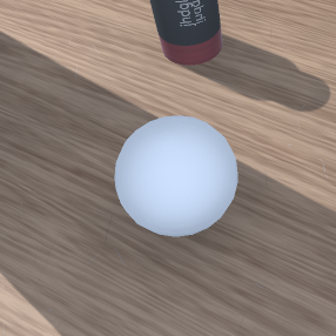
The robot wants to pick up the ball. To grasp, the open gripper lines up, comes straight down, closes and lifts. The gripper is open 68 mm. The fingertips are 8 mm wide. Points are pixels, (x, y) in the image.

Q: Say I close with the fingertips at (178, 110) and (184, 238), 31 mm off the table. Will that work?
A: Yes.
